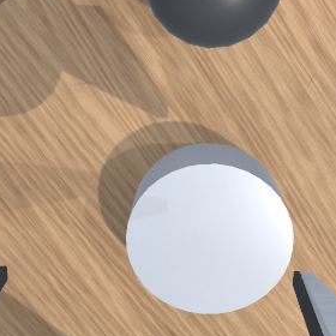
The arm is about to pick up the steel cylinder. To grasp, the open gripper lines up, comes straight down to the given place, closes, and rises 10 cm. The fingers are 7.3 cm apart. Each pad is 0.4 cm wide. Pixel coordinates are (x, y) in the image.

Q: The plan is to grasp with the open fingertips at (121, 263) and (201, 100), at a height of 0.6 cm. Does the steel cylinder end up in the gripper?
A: No
